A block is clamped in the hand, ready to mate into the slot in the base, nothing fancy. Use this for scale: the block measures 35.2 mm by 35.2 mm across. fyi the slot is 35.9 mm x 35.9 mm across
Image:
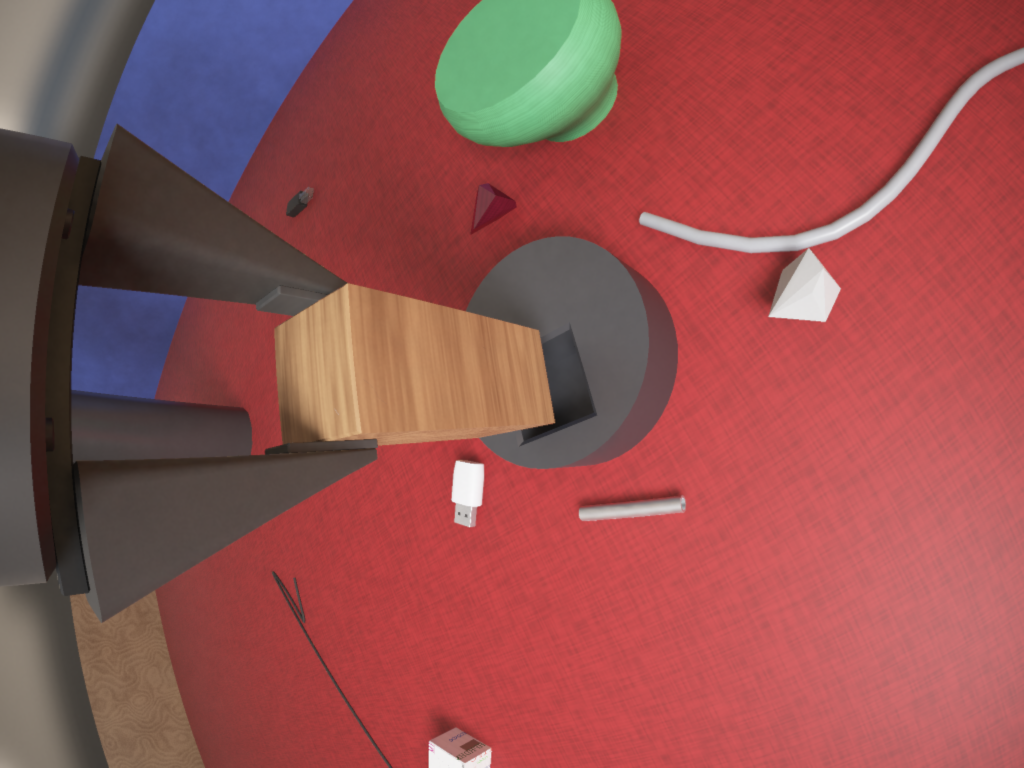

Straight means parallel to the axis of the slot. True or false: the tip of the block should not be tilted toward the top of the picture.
True

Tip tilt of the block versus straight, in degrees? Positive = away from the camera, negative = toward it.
+6°

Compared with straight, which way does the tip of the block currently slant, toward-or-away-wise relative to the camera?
Away from the camera

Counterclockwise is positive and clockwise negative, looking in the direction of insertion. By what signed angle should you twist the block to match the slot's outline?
+9°

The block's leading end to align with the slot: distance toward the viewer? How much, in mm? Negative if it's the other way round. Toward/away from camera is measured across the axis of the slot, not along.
4

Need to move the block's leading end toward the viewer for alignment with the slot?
yes

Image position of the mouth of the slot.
(543, 385)

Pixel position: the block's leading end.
(509, 386)

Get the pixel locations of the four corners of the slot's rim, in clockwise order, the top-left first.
(501, 363), (567, 328), (591, 412), (520, 441)

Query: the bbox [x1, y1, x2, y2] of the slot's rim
[501, 328, 591, 441]

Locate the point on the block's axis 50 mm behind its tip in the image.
(418, 380)

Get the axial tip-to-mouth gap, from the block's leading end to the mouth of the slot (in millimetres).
17 mm

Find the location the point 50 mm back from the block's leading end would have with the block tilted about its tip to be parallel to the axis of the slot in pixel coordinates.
(408, 370)

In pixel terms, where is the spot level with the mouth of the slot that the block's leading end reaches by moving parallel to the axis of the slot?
(534, 389)
